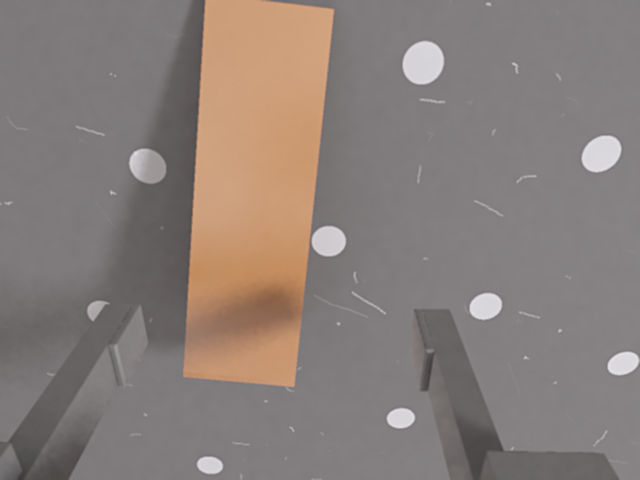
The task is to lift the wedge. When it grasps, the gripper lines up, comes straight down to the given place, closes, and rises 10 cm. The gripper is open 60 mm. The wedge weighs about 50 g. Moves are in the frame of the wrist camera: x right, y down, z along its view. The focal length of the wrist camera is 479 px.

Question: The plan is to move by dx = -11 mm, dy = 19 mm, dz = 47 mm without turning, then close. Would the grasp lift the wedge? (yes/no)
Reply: no

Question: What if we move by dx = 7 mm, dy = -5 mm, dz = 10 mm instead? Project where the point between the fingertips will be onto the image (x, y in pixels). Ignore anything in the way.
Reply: (311, 298)

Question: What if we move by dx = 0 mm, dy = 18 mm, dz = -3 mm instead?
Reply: (276, 410)
